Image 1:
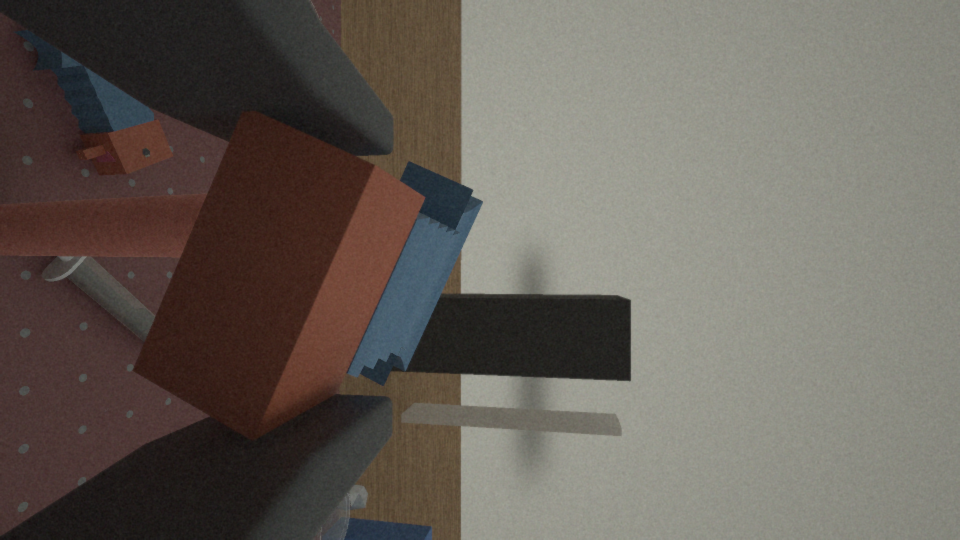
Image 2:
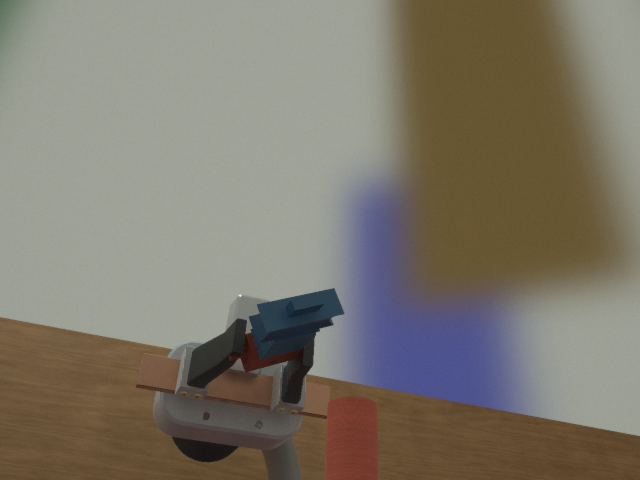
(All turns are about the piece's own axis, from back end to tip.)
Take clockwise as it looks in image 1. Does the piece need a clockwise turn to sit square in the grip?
no

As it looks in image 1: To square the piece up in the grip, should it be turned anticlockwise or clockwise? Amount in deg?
25° anticlockwise
